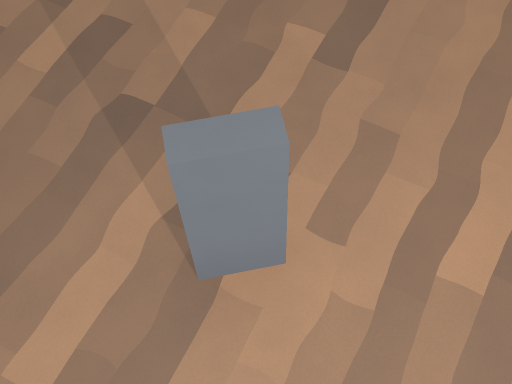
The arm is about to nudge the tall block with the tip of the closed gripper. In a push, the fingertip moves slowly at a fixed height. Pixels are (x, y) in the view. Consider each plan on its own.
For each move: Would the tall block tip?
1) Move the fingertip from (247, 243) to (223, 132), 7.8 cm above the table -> Yes
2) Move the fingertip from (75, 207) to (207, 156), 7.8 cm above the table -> Yes
